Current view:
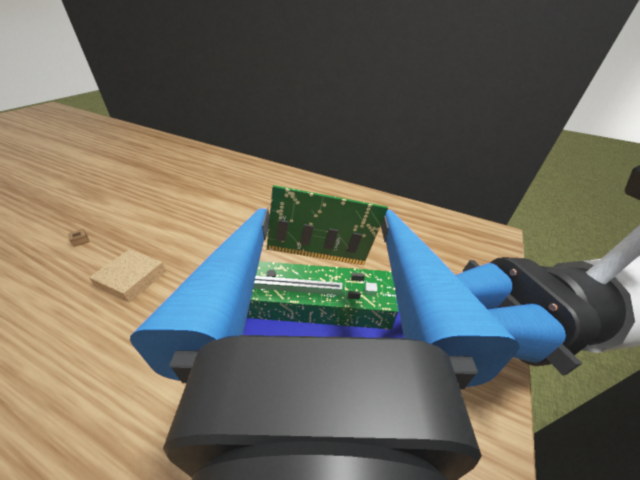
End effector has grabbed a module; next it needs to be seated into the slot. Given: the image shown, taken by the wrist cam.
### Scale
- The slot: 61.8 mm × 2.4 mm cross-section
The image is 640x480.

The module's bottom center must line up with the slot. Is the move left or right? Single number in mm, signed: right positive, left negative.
-12.4

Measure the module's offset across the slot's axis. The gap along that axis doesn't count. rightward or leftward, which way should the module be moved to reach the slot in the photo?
leftward

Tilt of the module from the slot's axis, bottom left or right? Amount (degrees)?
9° left

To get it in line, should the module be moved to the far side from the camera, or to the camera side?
To the far side from the camera, 10.0 mm.

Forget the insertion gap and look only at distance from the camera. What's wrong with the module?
Too close to the camera.

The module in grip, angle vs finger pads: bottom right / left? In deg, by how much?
11° left

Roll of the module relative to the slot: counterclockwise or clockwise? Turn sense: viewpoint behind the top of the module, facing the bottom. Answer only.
Counterclockwise

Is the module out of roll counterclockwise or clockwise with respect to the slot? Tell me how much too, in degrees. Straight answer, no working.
2° counterclockwise

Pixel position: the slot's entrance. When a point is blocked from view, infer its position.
(296, 282)

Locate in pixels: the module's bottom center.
(315, 257)

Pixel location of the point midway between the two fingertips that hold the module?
(325, 215)

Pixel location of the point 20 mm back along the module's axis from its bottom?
(322, 232)

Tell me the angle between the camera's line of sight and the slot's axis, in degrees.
42

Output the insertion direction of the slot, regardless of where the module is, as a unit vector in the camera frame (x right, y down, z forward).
[-0.05, 0.74, 0.67]

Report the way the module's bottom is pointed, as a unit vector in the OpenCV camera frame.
[-0.20, 0.71, 0.67]

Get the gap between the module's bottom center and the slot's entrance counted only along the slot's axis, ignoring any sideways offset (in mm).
34.5

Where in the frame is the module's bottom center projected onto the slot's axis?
(296, 246)

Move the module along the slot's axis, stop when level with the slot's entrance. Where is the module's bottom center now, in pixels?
(314, 293)

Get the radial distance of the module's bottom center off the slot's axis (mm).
15.9
